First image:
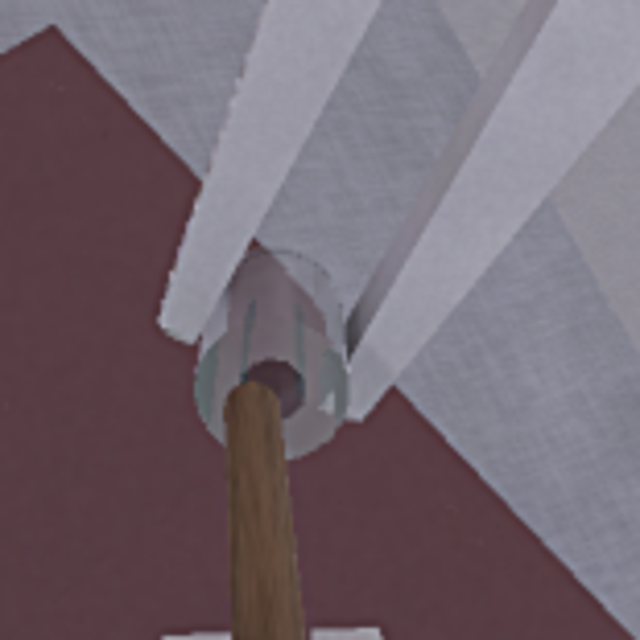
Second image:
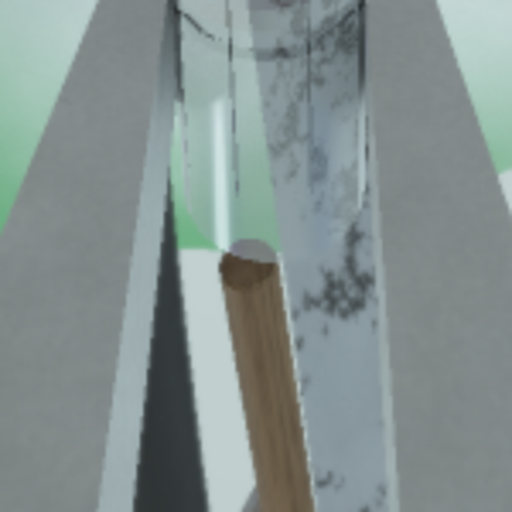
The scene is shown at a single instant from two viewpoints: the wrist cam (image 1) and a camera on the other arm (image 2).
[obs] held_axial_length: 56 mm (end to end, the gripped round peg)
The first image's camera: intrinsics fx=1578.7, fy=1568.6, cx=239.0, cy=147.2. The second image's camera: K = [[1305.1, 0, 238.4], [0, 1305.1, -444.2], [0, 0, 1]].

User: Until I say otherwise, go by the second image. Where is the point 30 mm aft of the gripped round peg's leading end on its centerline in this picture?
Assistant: [280, 464]

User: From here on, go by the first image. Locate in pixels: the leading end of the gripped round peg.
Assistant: [251, 406]

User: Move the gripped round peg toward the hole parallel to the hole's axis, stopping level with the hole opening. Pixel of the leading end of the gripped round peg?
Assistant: [253, 373]

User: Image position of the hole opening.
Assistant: [272, 390]

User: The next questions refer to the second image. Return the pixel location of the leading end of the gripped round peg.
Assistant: [248, 262]

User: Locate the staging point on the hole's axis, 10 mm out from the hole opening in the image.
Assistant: [276, 263]

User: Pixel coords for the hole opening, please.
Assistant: [274, 184]

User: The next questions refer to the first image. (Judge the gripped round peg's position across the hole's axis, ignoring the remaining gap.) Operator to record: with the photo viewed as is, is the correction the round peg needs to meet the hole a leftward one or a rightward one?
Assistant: Rightward

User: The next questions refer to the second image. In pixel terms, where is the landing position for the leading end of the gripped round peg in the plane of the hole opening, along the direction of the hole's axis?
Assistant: [245, 191]

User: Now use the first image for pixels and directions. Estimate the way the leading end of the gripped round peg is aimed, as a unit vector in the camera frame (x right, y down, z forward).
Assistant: [-0.03, -0.30, 0.95]

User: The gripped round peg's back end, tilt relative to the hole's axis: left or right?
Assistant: right

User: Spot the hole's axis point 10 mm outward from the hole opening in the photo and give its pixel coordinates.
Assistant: [271, 428]

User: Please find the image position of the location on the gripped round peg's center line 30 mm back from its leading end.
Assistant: [263, 570]

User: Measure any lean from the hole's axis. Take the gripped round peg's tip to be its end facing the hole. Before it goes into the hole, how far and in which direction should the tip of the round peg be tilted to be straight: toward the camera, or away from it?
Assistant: 4° away from the camera

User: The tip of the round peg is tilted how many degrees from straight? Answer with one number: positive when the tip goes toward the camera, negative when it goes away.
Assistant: +4°

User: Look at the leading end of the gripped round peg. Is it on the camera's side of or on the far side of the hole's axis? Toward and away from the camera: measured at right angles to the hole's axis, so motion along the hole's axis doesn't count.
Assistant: camera's side

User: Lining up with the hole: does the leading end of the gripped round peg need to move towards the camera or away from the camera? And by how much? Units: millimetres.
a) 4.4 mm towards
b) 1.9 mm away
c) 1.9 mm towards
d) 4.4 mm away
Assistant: b

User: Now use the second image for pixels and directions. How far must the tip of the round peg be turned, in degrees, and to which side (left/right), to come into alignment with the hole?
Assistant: 5 degrees, right
